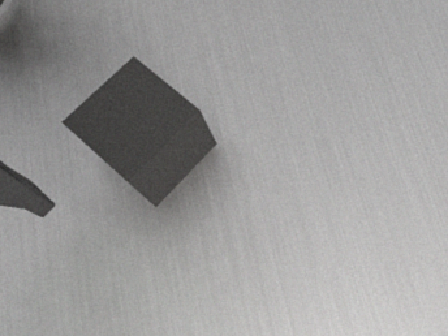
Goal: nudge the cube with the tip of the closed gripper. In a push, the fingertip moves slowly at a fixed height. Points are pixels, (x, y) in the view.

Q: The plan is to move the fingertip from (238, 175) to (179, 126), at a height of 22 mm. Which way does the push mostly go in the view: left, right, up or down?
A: left

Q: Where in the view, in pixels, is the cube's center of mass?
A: (145, 133)

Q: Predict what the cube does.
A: It slides, and turns counterclockwise by about 25° (seen from above).
